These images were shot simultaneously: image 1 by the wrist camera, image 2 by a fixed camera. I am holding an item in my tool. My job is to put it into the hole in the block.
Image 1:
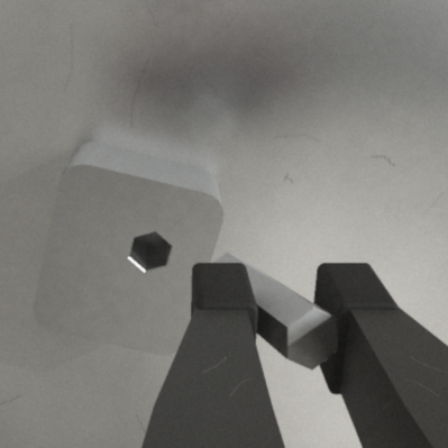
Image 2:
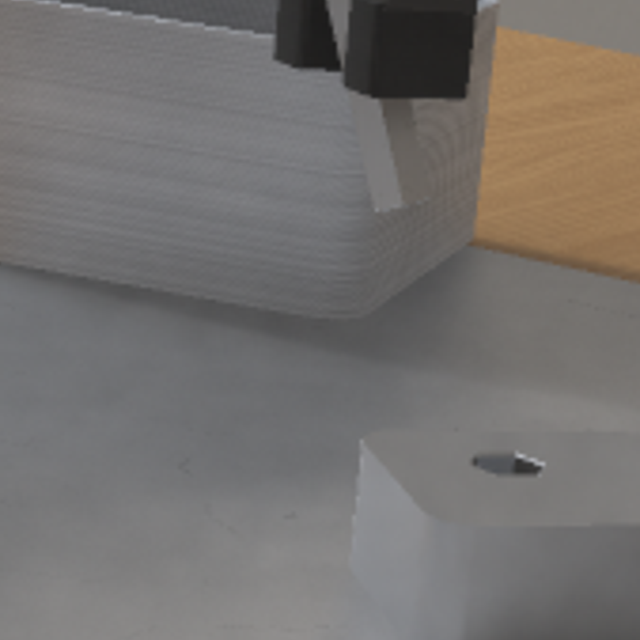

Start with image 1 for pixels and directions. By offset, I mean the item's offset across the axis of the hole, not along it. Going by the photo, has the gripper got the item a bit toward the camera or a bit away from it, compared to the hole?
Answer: A bit toward the camera, 13.2 mm.
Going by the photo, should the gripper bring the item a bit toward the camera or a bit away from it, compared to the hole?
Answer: A bit away from the camera, 13.2 mm.
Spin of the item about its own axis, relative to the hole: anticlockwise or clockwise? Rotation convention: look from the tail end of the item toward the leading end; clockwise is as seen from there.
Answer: anticlockwise
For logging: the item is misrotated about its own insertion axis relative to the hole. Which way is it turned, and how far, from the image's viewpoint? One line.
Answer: counterclockwise 13.9 degrees
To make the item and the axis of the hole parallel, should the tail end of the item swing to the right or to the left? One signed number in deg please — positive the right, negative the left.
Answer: -17.5
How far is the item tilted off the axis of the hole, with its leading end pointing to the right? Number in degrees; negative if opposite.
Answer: -17.5
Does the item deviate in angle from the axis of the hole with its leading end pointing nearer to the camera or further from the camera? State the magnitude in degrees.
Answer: further, 10.7°
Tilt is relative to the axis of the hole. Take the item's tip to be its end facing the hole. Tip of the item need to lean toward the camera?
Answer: Yes
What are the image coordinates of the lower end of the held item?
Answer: (227, 275)
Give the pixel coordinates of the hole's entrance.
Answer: (150, 252)
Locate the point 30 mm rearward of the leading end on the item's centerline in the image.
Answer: (289, 321)
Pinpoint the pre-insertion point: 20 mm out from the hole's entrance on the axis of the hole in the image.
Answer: (148, 284)
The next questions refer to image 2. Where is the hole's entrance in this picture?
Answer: (507, 464)
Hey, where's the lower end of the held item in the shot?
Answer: (403, 204)
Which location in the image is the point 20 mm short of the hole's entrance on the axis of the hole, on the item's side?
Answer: (520, 352)
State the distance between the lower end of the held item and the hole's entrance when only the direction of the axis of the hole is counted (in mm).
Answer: 41.2 mm
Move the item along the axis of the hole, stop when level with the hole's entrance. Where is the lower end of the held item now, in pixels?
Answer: (381, 436)
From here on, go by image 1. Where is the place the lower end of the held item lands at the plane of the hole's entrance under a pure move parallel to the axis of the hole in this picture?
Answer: (214, 209)
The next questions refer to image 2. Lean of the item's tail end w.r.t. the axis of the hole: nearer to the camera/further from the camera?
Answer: further
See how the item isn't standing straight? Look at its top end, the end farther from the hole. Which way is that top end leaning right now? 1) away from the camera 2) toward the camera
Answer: 1
